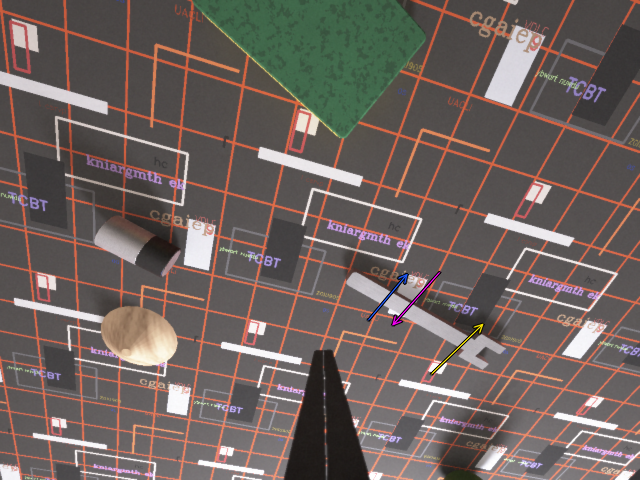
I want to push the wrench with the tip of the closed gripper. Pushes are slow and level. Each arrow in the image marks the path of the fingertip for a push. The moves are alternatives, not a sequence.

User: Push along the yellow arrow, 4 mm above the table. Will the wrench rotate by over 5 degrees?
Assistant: Yes

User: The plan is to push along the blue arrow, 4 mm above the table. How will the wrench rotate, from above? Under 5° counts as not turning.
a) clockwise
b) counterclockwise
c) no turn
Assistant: a

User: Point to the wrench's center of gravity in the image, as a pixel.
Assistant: [431, 321]
